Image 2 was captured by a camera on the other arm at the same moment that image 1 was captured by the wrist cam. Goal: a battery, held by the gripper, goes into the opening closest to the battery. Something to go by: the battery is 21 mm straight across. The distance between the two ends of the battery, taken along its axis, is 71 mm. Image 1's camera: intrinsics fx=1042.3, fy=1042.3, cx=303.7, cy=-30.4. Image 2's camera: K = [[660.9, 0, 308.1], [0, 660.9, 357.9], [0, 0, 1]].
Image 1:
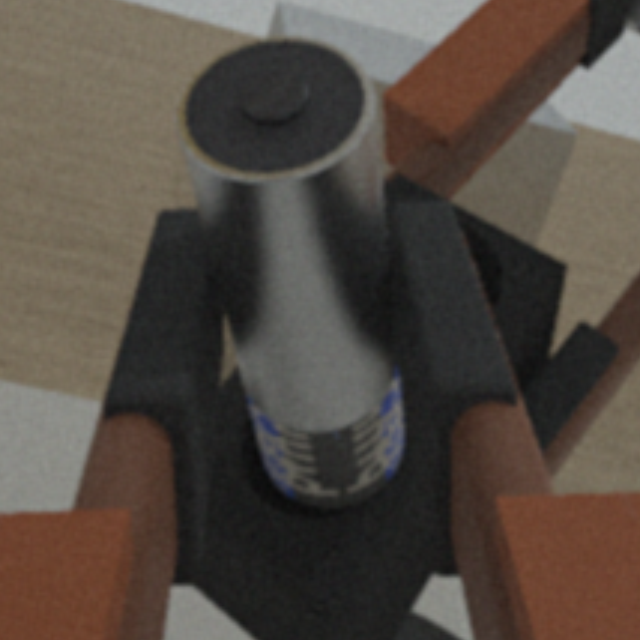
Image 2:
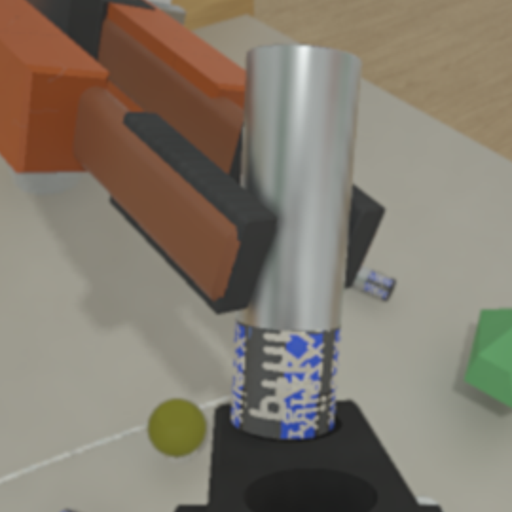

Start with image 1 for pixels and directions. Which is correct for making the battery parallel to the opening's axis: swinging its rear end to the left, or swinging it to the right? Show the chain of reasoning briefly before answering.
Tip at [332, 435]
50 mm back along its center line: [295, 221]
If it were straight, that would be at [313, 236]
The difference has a component of 16.8 px to the left
At about 8.67 px/mm, that's 16.8 / 8.67 = 1.9 mm
Its rear end leans asin(1.9 / 50) = 2° that way, so its tip points to the right
So: Right

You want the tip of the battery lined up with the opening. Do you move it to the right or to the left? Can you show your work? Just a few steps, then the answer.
Tip at [332, 435], opening at [313, 442]
Gap along the axis ≈ 1.1 mm
Pushed straight in, it lands at [332, 438]
Its miss has a component of 19.6 px to the right
Scale that way ≈ 6.82 px/mm
Offset = 19.6 / 6.82 = 2.9 mm
So: Left

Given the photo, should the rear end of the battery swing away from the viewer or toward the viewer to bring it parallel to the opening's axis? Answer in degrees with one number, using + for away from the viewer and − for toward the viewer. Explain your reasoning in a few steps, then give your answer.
If it were straight, the battery would be seen about 25° from end-on
It's seen about 27° from end-on
Its rear end leans 27 - 25 = 2° away from the viewer, so its tip points toward the viewer
So: -2

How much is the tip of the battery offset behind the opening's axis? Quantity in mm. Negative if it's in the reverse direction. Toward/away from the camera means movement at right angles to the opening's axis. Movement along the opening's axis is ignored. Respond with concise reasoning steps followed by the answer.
Image 1: tip at [332, 435], opening at [313, 442]
Image 2: tip at [282, 421], opening at [291, 423]
Let g be the gap along the axis, d the offset away from image 1's camera, and s the offset to the right in image 1
s ≈ 2.9 mm
In image 1 it looks 0.6 mm out along the axis: 0.41 g + 0.91 d - 0.02 s = 0.6
In image 2 it looks 0.3 mm out along the axis: 0.94 g - 0.22 d - 0.24 s = 0.3
Solving: g = 1.1 mm, d = 0.2 mm
So: 0.2
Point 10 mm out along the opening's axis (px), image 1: [309, 410]
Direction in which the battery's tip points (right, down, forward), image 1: [0.10, 0.78, 0.62]
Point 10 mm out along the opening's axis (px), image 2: [291, 377]
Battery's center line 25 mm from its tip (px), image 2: [289, 302]
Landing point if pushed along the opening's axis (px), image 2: [282, 427]
